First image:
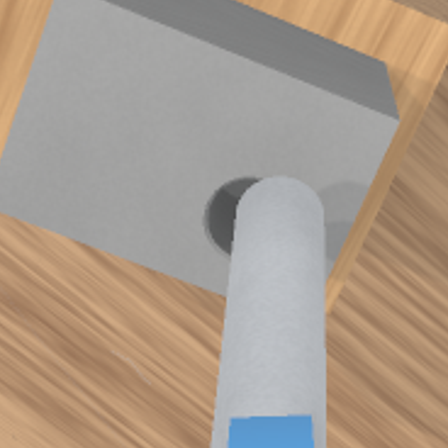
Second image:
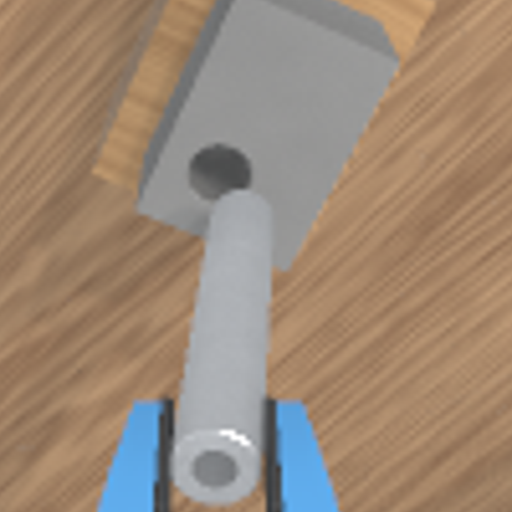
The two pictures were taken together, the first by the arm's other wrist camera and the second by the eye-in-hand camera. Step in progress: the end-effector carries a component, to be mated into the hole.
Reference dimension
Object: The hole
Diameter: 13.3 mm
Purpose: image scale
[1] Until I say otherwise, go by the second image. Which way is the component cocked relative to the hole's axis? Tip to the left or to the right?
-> Right
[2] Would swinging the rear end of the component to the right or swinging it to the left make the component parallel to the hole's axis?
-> Right
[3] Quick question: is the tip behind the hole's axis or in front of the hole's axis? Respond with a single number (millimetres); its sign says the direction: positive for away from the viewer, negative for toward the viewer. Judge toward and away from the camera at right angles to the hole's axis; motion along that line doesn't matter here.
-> 5
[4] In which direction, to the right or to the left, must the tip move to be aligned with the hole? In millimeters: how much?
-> 5 mm left
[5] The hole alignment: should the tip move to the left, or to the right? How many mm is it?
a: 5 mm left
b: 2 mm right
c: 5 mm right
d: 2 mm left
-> a
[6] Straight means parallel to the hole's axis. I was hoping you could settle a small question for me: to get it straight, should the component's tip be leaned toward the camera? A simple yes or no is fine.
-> Yes
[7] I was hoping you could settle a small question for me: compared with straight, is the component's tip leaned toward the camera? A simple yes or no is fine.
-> No
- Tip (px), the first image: (280, 217)
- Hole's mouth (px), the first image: (250, 221)
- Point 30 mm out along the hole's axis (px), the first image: (247, 298)
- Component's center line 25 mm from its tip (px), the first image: (276, 295)
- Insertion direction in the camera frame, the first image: [0.00, -0.49, 0.87]
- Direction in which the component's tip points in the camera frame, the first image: [0.03, -0.54, 0.84]
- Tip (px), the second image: (242, 218)
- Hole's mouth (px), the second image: (219, 176)
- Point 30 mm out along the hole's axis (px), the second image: (219, 236)
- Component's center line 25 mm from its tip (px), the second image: (236, 271)
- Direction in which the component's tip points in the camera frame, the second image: [0.06, -0.51, 0.86]
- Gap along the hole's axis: 12 mm
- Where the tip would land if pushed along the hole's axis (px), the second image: (241, 196)
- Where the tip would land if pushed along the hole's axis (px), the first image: (279, 191)
